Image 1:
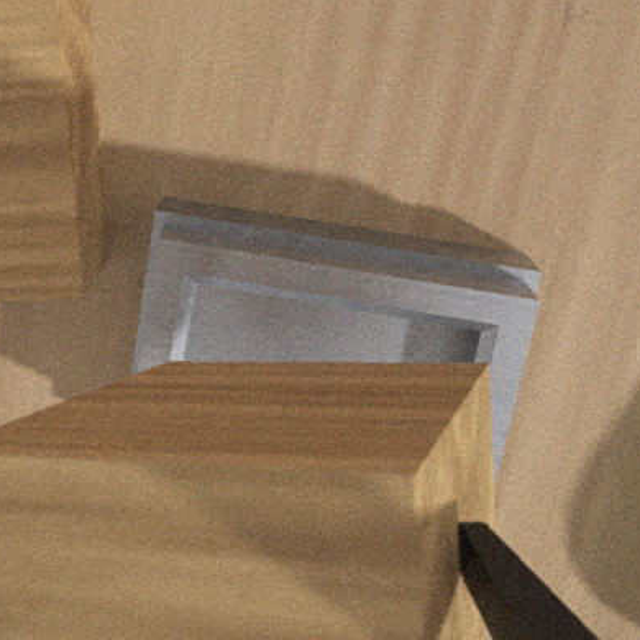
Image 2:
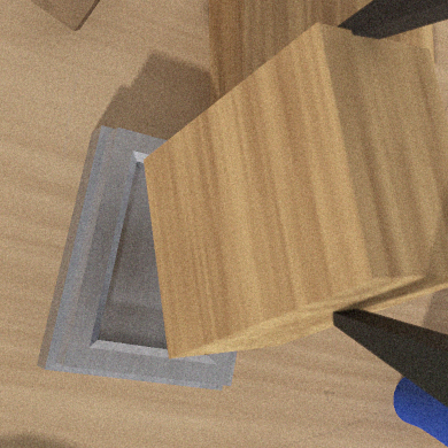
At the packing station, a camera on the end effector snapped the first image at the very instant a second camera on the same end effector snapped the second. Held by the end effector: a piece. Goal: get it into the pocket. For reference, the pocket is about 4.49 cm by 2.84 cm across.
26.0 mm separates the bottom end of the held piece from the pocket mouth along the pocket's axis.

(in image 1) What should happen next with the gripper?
Swing the piece's tail end 13° right and 12° away from the camera, pivoting on its leading end. Roll it 14° clockwise, as seen from its tail end. Then slide it straight in.
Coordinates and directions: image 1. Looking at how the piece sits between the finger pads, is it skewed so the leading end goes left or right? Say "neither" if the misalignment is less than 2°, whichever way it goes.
Right
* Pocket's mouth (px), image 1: (319, 393)
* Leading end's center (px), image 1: (323, 461)
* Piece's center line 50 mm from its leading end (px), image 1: (209, 571)
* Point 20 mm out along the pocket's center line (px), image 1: (322, 444)
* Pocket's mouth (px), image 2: (175, 258)
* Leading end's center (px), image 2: (210, 254)
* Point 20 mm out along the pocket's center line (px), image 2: (201, 255)
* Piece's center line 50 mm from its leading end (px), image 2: (352, 178)
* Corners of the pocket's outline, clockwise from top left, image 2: (138, 160), (242, 186), (211, 355), (99, 340)
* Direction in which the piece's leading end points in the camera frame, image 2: [-0.65, 0.35, 0.68]
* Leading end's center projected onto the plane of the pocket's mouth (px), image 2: (175, 258)
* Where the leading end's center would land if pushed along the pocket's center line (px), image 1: (319, 393)
